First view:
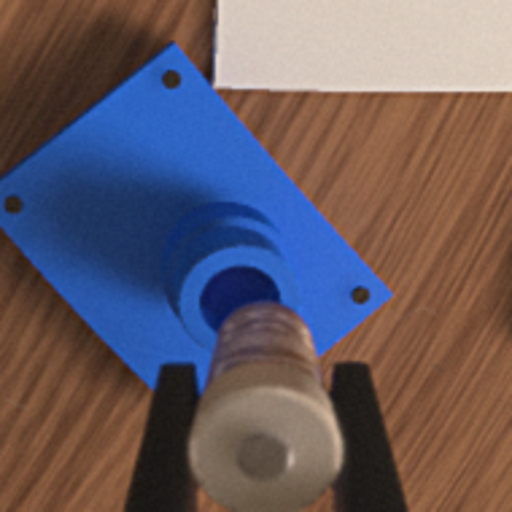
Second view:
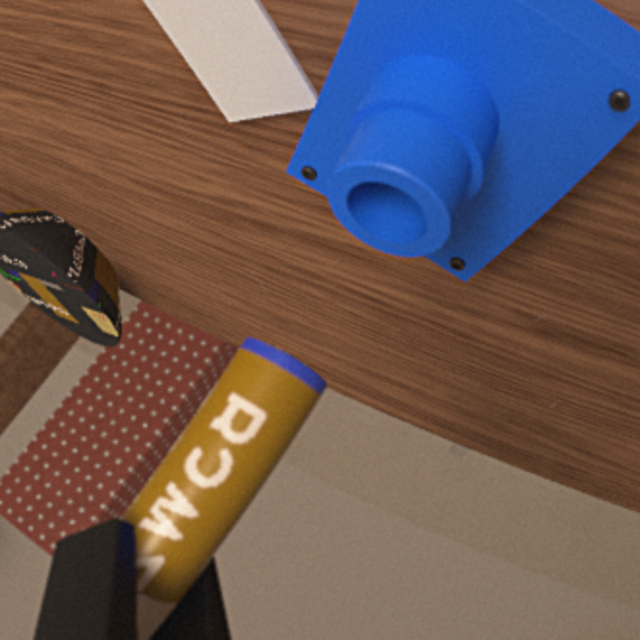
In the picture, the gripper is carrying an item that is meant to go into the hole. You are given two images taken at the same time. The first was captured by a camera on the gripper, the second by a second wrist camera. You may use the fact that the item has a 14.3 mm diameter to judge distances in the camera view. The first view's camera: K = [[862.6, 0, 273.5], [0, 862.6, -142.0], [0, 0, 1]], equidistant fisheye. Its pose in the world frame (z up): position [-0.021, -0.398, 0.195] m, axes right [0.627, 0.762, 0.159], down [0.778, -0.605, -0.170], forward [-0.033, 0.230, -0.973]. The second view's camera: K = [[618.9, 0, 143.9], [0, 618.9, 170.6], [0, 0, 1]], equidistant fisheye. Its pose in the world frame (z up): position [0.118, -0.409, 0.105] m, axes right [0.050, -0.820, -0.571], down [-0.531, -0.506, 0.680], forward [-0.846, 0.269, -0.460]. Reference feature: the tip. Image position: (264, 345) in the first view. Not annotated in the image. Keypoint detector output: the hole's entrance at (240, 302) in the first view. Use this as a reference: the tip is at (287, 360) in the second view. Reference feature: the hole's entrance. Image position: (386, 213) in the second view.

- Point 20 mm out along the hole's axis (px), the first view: (255, 342)
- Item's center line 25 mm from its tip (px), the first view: (264, 388)
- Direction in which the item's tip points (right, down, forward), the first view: [-0.01, 0.34, 0.94]
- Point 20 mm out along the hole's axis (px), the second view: (336, 308)
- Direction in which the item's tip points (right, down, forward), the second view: [0.56, -0.78, 0.26]
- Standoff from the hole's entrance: 30.2 mm
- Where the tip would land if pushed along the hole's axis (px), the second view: (369, 215)
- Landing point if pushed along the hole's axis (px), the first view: (239, 284)
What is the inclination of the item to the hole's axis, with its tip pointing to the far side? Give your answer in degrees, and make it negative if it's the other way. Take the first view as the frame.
12
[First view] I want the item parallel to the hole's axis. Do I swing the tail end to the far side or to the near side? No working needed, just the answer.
Far side
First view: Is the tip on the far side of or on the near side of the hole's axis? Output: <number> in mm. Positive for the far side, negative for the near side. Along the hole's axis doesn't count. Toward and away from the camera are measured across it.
-3.5
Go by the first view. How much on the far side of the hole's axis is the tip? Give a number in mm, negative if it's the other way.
-3.5
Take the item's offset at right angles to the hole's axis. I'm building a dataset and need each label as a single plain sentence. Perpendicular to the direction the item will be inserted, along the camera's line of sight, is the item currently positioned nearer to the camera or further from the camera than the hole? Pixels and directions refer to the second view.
It is positioned further from the camera.
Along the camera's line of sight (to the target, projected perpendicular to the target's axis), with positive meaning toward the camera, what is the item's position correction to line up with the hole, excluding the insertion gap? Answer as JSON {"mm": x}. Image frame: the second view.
{"mm": 2.6}
